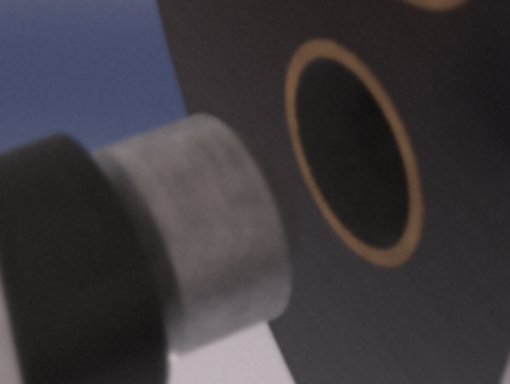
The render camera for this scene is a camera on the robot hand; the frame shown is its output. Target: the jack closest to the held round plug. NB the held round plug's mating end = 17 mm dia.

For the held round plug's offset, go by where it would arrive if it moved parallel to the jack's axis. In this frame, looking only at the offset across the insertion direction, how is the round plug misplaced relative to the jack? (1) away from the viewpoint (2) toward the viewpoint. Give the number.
2
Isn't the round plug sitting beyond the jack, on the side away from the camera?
No
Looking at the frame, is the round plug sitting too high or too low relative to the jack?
Too low
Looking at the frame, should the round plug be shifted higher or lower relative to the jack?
Higher
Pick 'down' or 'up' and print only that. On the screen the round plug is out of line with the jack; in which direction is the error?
down
